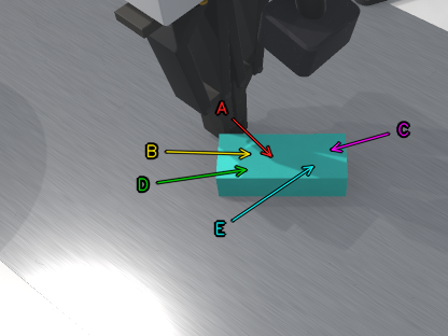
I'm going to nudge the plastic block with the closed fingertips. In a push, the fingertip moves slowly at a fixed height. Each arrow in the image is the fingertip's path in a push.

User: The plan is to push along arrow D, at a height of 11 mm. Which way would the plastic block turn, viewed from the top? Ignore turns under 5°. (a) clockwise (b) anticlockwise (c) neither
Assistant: c
